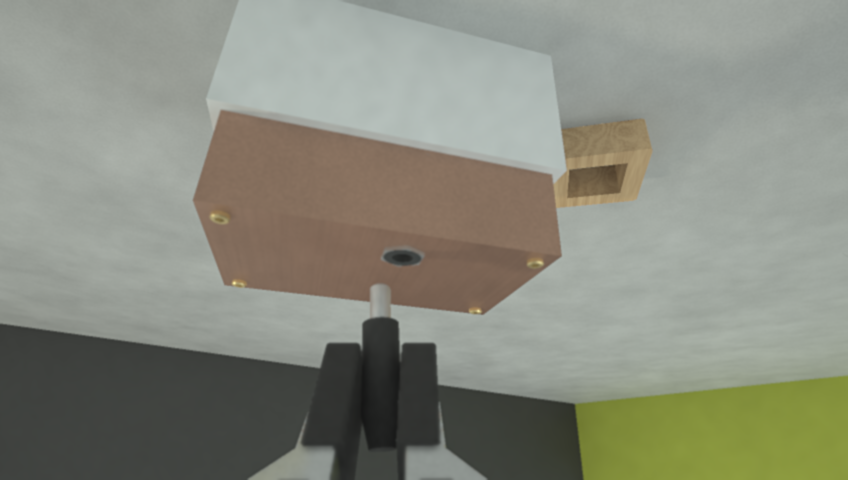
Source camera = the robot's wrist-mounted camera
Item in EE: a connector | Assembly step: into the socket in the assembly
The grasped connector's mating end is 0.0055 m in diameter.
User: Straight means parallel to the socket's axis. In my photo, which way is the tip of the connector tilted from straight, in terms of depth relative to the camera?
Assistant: Away from the camera
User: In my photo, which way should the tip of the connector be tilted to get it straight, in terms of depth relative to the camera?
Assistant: Toward the camera
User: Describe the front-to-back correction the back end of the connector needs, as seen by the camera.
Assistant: Leaning away from the camera
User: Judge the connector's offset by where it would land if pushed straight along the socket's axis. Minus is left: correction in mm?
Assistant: 5.7 mm
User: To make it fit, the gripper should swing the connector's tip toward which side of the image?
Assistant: Right
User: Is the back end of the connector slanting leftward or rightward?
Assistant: It slants rightward.
